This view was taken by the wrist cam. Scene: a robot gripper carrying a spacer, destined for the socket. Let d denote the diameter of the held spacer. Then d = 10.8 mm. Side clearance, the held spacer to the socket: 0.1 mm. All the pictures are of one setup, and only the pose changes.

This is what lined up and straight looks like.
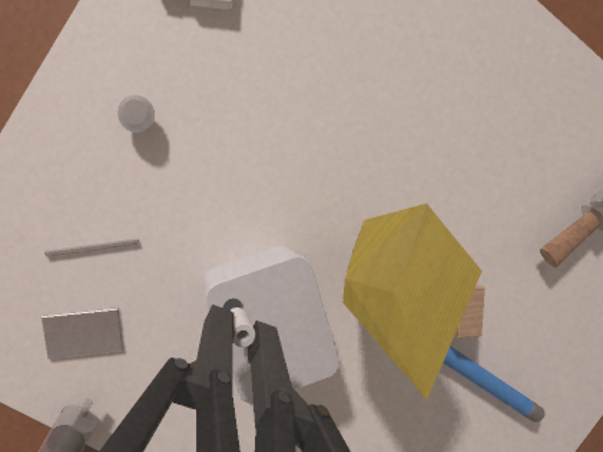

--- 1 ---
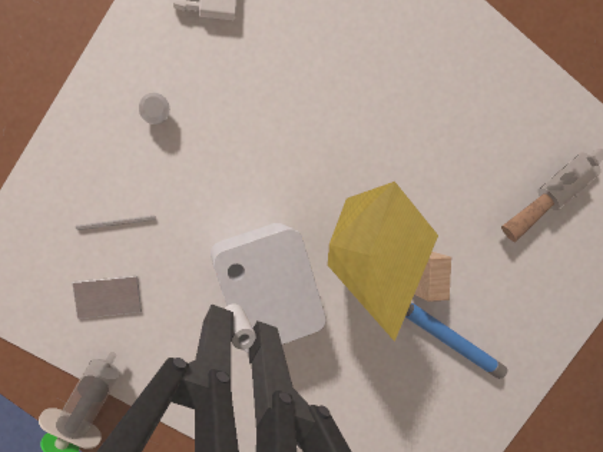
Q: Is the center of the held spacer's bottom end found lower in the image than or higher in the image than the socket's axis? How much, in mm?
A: 7.7 mm lower
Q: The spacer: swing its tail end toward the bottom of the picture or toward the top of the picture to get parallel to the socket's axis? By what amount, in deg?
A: 10° up
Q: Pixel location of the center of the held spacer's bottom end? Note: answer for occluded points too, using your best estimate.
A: (232, 314)
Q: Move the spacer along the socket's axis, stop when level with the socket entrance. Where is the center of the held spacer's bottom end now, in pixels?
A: (223, 284)

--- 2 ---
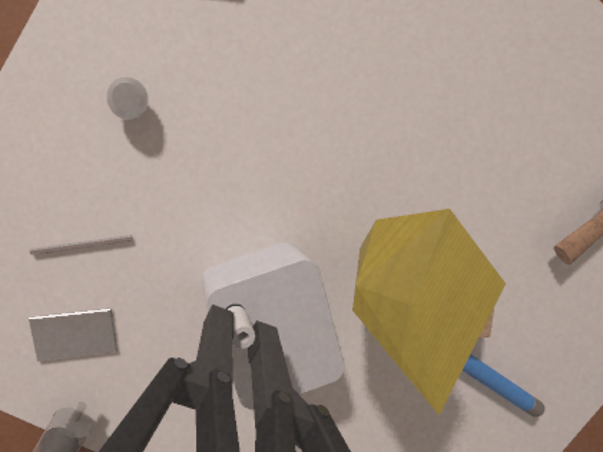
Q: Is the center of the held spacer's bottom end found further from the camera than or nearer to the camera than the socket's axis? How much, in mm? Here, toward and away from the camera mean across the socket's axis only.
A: 0.0 mm
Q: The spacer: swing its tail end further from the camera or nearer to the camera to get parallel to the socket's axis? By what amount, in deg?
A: 0°
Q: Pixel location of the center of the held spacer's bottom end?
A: (235, 316)
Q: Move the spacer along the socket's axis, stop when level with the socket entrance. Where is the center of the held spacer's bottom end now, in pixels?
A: (235, 314)

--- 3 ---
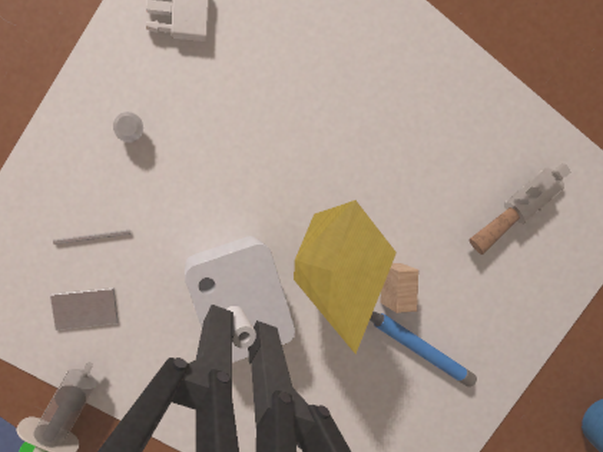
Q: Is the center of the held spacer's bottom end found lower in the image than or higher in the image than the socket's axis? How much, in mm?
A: 1.4 mm higher
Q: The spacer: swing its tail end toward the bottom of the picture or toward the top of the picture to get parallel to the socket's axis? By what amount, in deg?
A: 5° up
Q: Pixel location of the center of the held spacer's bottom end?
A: (233, 316)
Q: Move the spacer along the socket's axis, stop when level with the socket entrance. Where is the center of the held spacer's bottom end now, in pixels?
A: (222, 283)
